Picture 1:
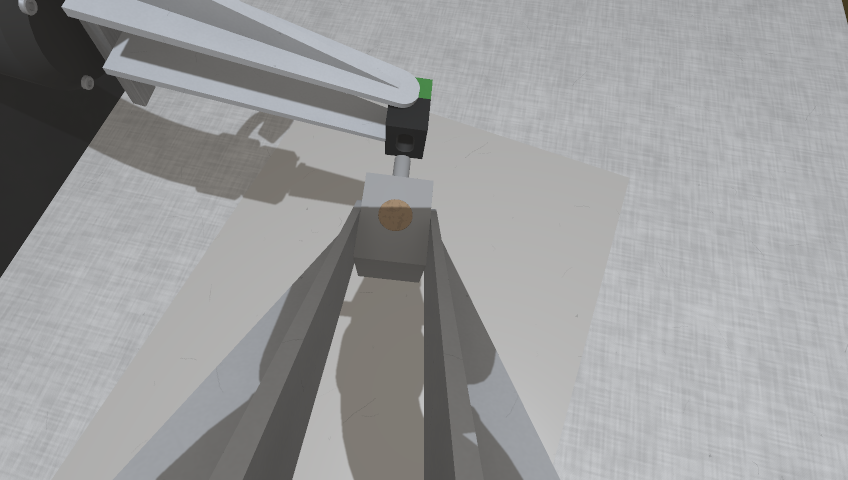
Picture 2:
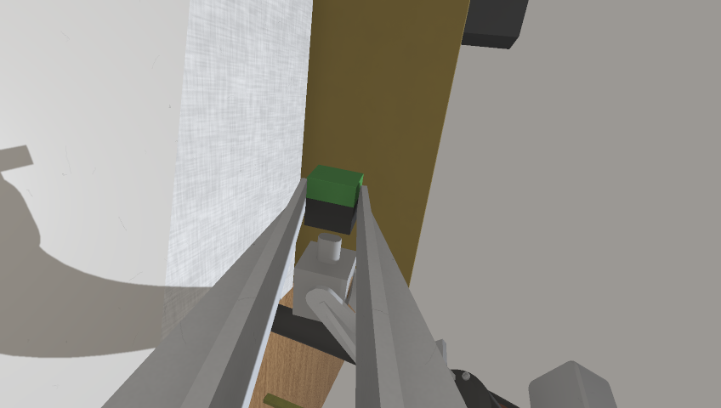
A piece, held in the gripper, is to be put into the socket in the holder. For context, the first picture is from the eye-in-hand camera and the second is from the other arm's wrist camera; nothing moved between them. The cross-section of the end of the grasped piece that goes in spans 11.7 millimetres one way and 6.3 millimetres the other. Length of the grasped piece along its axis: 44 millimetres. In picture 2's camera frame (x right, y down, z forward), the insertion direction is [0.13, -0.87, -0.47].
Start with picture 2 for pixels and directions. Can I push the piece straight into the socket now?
Yes. It's lined up and straight, so guide it straight in.
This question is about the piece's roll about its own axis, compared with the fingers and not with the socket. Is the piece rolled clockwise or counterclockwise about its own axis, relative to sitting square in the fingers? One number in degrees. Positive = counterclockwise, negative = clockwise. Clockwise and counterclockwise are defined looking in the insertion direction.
0
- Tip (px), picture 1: (402, 162)
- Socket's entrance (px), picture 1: (405, 143)
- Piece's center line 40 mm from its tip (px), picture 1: (390, 259)
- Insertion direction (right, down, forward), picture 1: [0.09, -0.94, 0.33]
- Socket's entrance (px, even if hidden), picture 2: (331, 221)
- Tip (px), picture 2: (330, 237)
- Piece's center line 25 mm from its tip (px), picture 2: (325, 277)
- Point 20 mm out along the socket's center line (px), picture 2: (328, 255)
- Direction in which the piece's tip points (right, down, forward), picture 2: [0.13, -0.88, -0.47]
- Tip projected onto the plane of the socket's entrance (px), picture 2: (331, 221)
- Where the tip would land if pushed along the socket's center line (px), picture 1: (404, 143)
